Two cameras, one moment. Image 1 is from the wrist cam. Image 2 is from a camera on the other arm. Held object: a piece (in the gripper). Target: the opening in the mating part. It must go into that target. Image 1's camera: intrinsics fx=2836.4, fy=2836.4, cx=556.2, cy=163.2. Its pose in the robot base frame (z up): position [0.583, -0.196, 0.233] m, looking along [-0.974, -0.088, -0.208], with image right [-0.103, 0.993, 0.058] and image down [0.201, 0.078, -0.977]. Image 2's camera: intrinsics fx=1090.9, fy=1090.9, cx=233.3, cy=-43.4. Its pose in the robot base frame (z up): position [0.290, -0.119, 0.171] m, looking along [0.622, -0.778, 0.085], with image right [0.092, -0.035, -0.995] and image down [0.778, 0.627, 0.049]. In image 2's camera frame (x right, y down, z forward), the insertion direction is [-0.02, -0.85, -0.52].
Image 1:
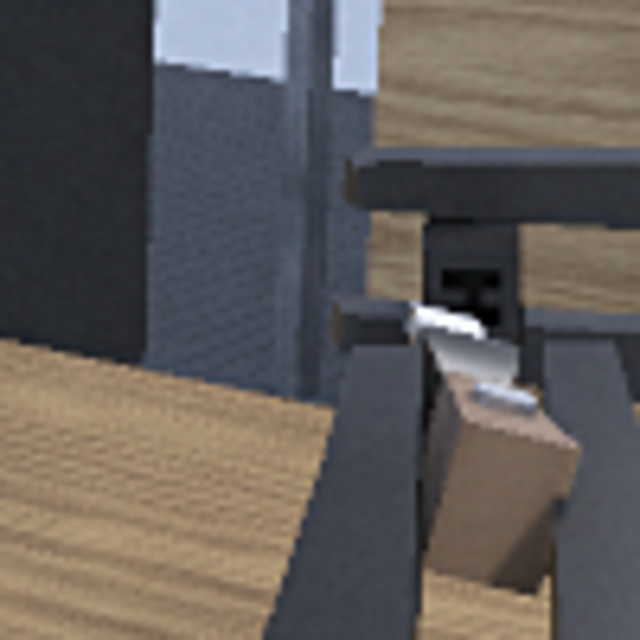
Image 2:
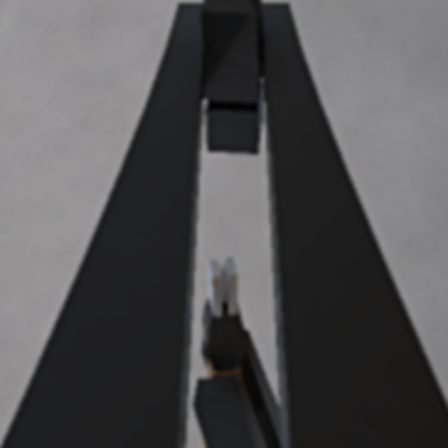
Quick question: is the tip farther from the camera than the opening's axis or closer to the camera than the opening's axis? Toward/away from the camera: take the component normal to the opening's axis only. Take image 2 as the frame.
farther
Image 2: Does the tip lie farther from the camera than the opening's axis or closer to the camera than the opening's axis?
farther
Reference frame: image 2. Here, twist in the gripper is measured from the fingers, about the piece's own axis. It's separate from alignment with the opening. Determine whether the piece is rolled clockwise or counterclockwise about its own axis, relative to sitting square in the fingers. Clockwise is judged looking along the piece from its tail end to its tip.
clockwise
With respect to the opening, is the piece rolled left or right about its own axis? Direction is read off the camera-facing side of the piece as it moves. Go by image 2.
right
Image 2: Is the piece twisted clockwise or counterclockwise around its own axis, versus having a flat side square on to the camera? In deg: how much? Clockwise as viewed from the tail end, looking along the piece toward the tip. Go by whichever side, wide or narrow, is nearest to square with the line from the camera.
Unclear from this view: probably between 29° clockwise and 1° counterclockwise. I'd look again from closer, or from another side.
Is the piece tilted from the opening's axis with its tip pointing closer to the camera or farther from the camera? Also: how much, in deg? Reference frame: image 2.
farther, 5°
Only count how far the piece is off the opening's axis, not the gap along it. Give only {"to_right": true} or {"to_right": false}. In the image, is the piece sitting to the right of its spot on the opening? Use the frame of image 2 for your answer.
{"to_right": false}
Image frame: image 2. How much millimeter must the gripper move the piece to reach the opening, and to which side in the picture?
2.3 mm to the right
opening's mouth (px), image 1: [472, 298]
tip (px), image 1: [436, 342]
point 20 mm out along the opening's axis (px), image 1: [471, 360]
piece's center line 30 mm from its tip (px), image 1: [485, 470]
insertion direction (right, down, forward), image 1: [-0.03, -0.14, 0.99]
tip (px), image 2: [222, 266]
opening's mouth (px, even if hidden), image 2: [235, 138]
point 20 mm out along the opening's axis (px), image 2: [237, 245]
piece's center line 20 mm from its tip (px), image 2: [224, 365]
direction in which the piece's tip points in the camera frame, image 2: [-0.01, -0.90, -0.44]
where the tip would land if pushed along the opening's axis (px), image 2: [218, 127]
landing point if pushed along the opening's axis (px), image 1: [442, 261]
